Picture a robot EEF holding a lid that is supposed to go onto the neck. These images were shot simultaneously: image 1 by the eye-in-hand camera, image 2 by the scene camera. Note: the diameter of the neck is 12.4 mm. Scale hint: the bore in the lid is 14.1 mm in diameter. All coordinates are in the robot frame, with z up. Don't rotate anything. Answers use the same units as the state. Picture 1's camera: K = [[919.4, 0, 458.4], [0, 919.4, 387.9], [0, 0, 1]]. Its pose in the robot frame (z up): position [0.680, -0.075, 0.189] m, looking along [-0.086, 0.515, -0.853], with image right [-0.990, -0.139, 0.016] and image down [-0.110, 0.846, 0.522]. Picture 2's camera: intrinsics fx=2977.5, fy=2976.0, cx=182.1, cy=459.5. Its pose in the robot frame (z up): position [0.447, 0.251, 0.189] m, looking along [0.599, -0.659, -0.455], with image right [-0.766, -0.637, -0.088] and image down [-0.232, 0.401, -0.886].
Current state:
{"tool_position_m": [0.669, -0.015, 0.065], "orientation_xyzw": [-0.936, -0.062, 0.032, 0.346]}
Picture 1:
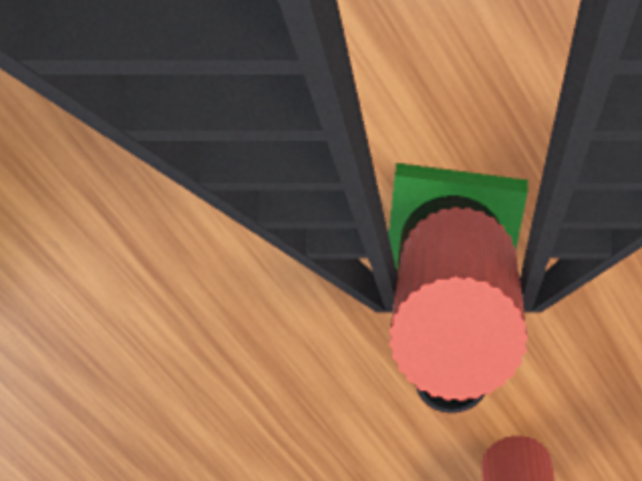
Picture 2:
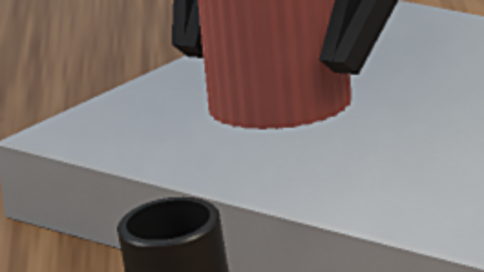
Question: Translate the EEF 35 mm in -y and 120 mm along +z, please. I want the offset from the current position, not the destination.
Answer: [0.000, -0.035, 0.120]

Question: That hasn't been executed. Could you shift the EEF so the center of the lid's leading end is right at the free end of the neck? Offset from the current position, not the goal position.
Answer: [-0.002, 0.025, -0.005]
